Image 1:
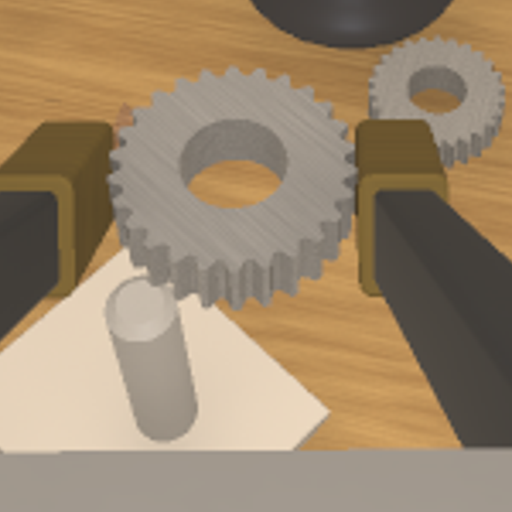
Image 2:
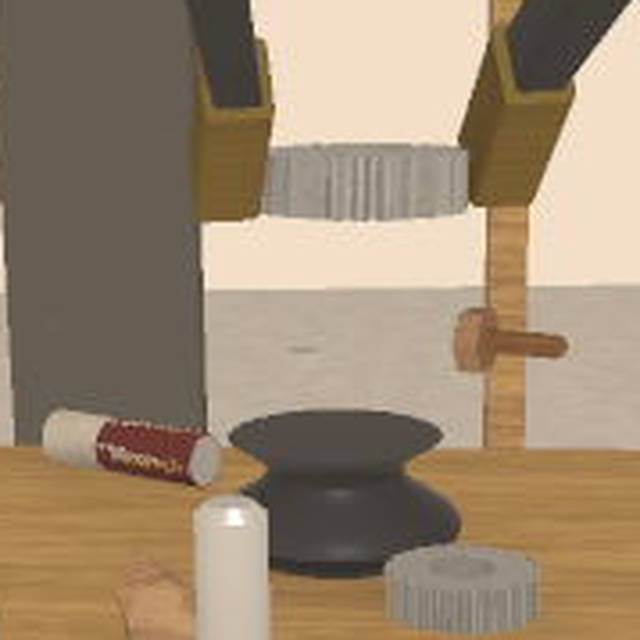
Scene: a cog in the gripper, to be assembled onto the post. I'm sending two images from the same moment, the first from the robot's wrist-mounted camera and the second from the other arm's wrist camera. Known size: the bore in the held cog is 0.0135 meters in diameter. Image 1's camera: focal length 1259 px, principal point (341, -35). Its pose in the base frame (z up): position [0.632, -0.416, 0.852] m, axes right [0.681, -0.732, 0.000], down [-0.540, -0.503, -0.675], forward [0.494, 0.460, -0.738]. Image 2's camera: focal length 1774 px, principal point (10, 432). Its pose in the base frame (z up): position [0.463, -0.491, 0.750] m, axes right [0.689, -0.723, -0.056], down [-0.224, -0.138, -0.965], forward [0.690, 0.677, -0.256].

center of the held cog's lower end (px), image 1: (235, 202)
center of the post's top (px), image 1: (139, 302)
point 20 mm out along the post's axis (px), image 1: (123, 238)
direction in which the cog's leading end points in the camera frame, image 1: [-0.04, 0.70, 0.71]
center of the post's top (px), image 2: (230, 502)
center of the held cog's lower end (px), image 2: (359, 210)
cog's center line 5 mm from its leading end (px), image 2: (360, 176)
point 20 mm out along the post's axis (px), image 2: (227, 381)
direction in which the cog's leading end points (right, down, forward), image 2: [0.02, 0.97, 0.22]
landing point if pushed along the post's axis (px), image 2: (361, 516)
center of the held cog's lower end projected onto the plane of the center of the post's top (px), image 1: (254, 364)

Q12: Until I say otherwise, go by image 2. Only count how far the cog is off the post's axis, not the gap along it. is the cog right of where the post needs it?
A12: yes

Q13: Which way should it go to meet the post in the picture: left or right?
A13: Left

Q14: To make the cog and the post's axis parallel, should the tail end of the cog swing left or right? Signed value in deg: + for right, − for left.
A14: -2

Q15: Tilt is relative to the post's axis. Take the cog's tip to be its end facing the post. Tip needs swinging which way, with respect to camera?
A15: Away from the camera.

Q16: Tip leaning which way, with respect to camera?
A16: Toward the camera.

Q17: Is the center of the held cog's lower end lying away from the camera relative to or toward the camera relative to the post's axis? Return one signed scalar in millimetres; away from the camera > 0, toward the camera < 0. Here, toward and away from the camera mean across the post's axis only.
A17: -8

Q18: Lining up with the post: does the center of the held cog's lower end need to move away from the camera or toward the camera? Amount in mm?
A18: 8 mm away

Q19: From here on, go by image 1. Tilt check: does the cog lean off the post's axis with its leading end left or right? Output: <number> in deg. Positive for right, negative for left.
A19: -2

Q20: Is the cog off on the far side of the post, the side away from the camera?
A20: No

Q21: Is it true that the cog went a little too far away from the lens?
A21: No

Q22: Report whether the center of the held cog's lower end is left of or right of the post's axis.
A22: right
